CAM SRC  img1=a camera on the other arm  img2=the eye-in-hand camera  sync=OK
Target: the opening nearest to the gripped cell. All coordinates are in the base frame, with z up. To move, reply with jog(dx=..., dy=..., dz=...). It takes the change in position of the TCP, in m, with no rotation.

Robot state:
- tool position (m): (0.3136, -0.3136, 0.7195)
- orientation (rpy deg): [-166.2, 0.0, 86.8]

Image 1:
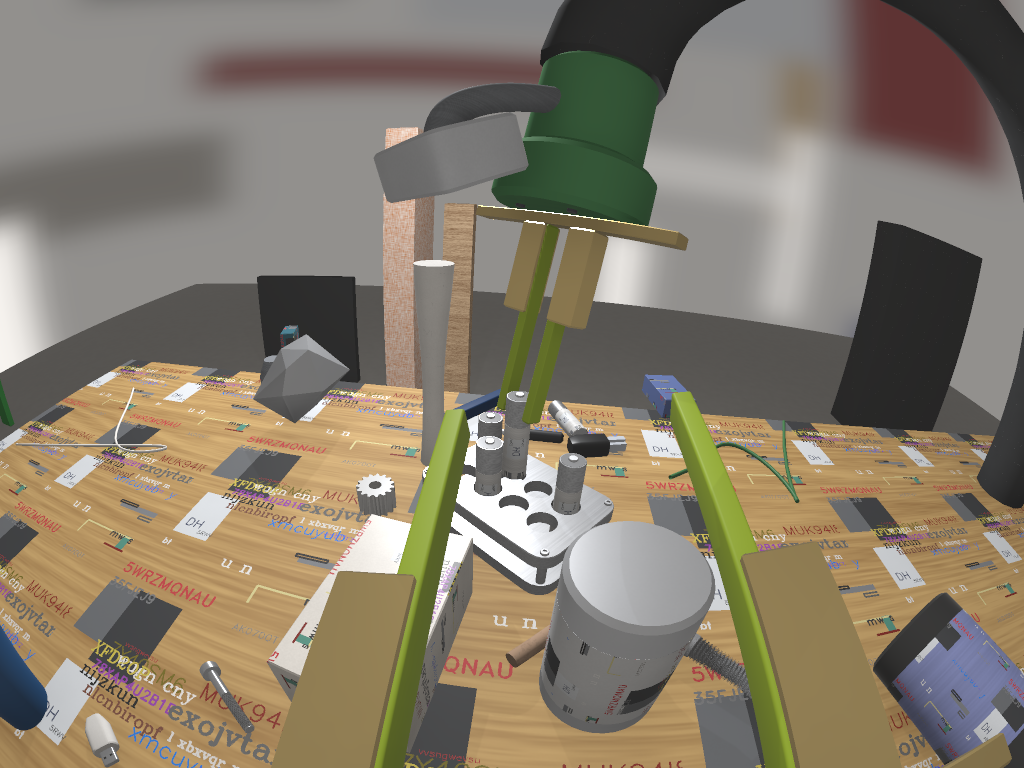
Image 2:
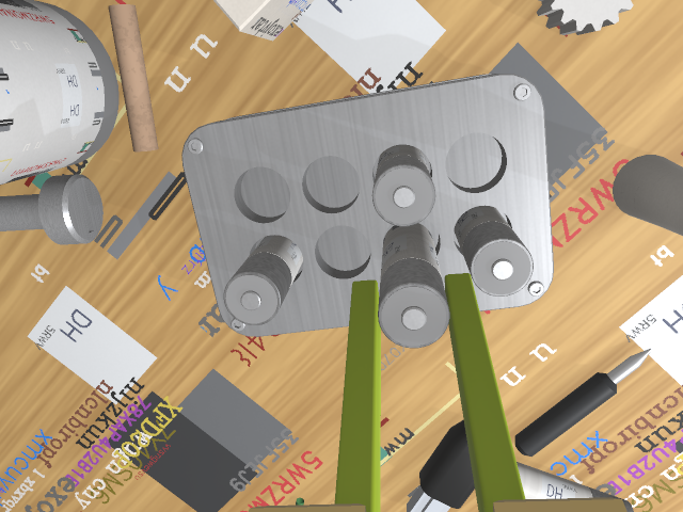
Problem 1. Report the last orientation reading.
[-166.2, 0.0, 86.8]

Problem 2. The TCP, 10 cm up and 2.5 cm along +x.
jog(dx=0.0250, dy=0.0000, dz=0.1000)
